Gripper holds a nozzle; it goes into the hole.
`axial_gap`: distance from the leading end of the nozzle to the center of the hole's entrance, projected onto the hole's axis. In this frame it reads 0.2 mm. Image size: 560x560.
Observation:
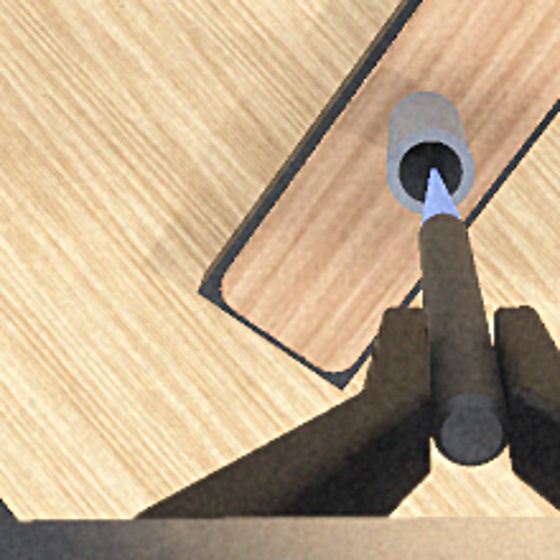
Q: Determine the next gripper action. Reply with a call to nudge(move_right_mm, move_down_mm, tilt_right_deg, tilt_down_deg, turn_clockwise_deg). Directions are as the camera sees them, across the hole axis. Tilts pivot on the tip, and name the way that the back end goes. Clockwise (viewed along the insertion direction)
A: nudge(-0.7, 0.0, 0, 0, 0)
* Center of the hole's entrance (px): (430, 172)
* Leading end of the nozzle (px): (434, 172)
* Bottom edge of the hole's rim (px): (430, 203)
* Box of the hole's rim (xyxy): [398, 140, 462, 203]
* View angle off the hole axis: 12°
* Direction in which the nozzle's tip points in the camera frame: [0.00, -0.26, 0.97]
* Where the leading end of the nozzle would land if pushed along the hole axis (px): (434, 172)
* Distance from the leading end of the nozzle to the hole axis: 1 mm
